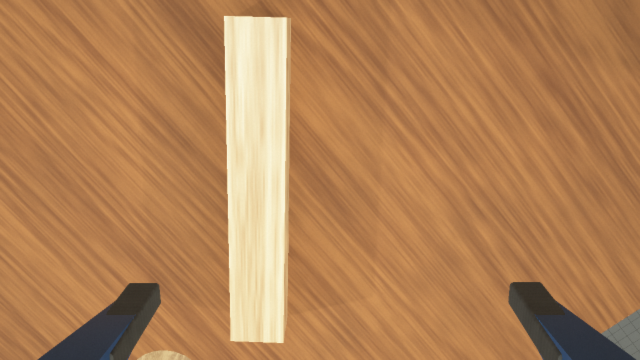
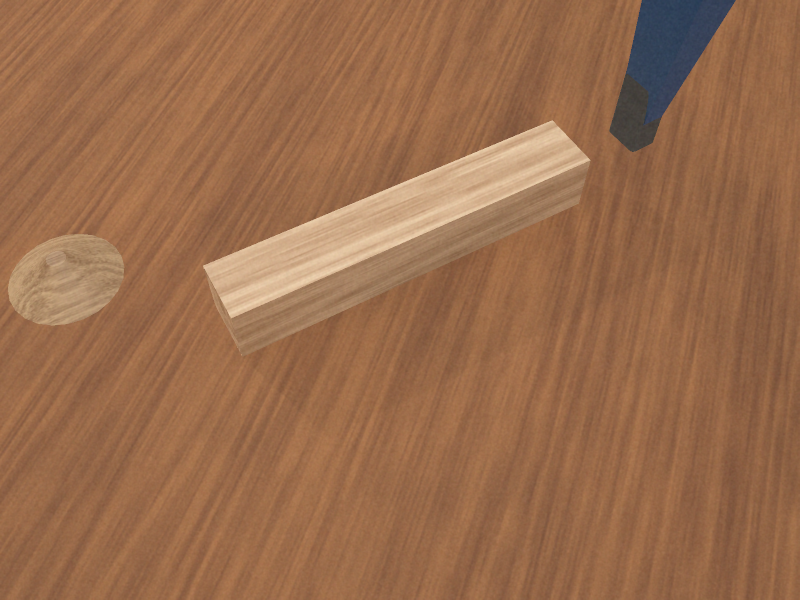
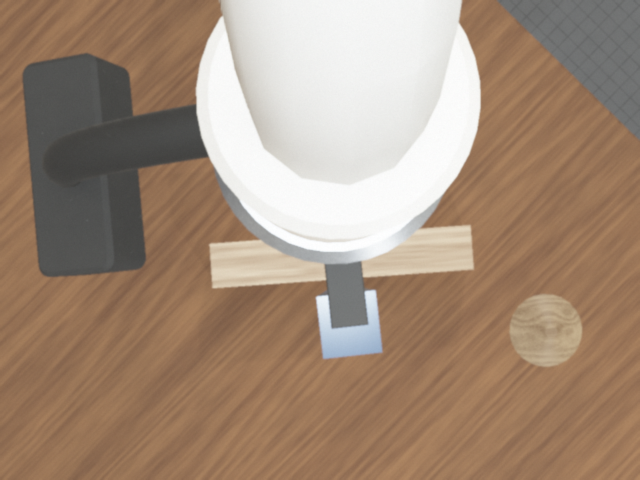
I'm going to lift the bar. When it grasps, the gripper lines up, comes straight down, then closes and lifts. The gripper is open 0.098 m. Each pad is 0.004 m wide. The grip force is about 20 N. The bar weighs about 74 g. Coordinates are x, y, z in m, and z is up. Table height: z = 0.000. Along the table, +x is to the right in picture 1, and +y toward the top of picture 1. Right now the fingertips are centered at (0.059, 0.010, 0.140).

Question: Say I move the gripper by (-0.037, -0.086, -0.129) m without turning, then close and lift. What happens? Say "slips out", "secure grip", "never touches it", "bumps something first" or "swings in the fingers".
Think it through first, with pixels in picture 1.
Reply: Open fingertips: (174, 323) and (352, 323)
Their height above the table: 0.011 m
Way in: clear.
The fingers overlap it by 0.016 m from their tips.
Width at the pads: 0.027 m
Once gripped, the pads press on it head-on.
Weight: about 74 g
Center of mass: (259, 185), 0.081 m horizontally from the middle of where it's gripped
The pads can hold that.
Answer: secure grip
